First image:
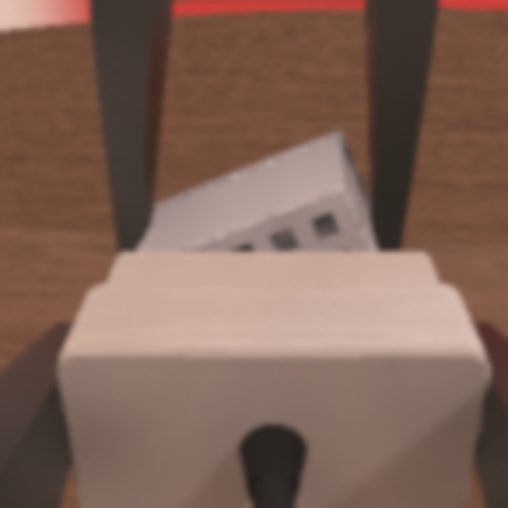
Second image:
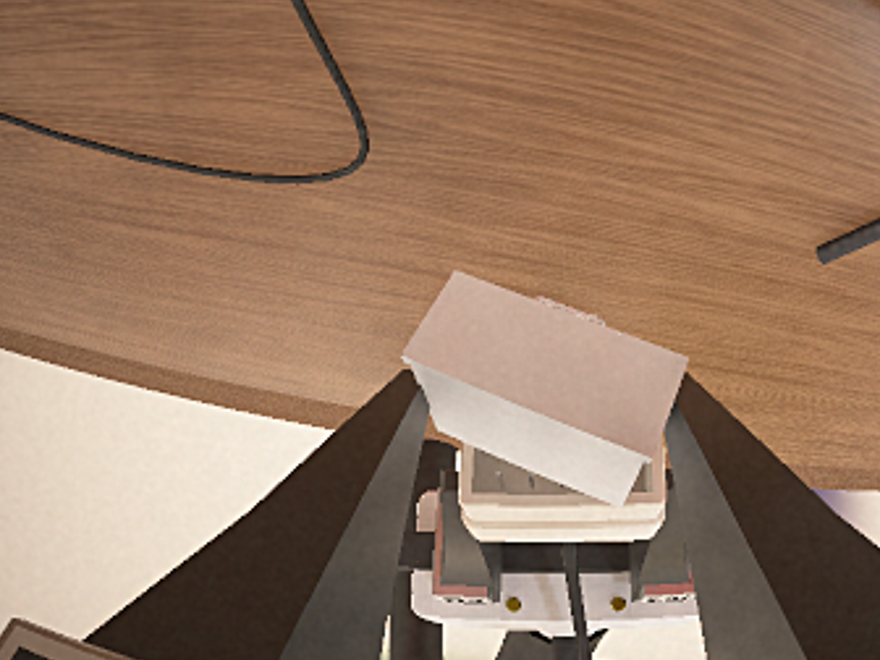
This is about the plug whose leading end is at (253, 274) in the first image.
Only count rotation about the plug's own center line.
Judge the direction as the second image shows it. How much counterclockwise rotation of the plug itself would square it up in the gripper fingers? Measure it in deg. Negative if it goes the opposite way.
23.4

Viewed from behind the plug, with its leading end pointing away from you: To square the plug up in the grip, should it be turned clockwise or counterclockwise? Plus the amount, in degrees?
counterclockwise, 23.4°
